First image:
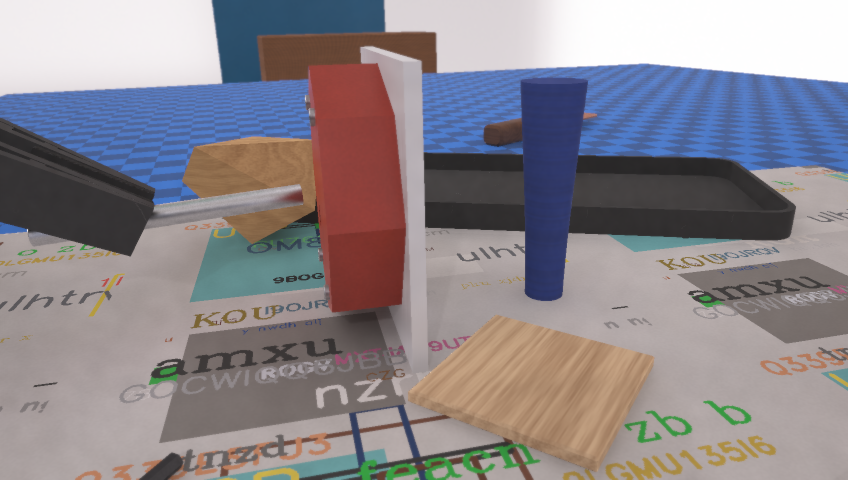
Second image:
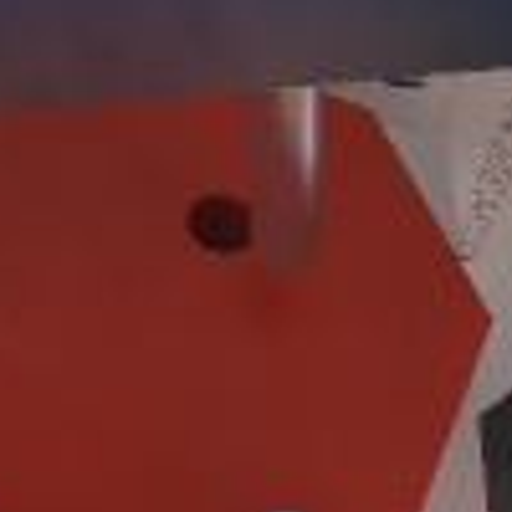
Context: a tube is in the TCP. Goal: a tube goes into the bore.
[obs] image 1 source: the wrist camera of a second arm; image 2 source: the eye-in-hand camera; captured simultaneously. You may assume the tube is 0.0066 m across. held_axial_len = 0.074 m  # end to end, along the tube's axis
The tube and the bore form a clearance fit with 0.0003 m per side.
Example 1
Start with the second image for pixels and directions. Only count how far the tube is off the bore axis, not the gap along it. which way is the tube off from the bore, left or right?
right
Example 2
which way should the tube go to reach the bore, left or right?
left
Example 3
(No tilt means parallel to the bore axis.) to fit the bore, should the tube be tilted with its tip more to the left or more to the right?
left
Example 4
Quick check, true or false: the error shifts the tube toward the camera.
True
